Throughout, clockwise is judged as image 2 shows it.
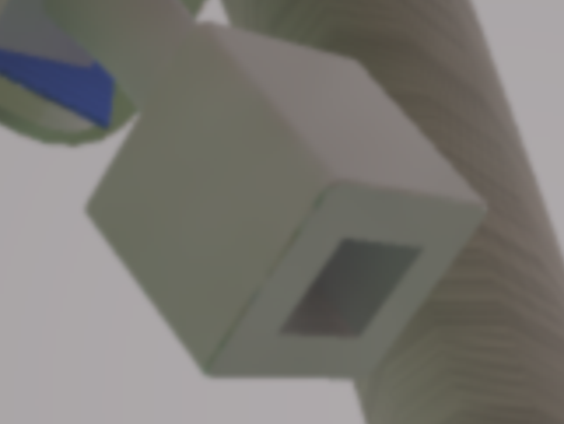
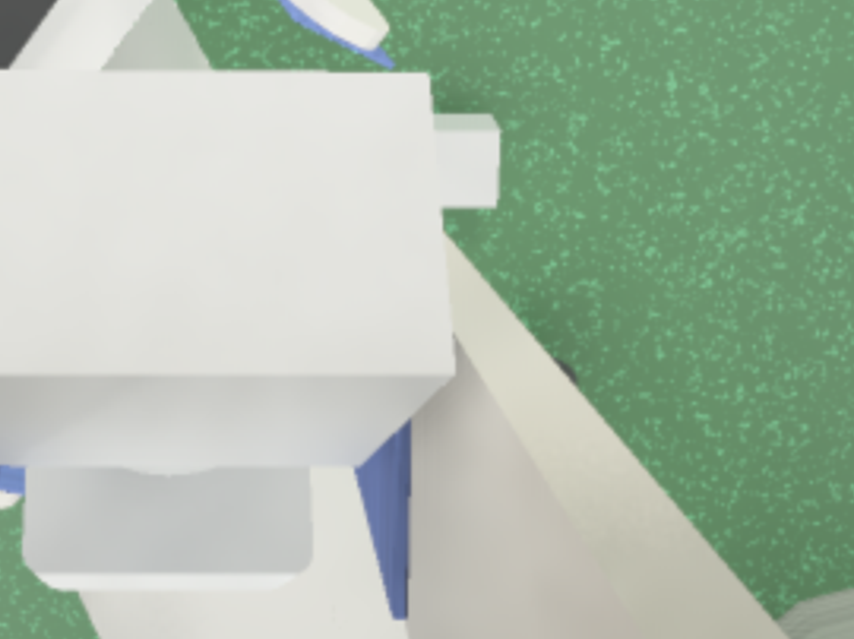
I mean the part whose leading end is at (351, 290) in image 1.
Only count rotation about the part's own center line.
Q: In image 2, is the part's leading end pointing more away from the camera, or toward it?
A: Away
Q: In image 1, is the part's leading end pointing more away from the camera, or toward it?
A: Toward
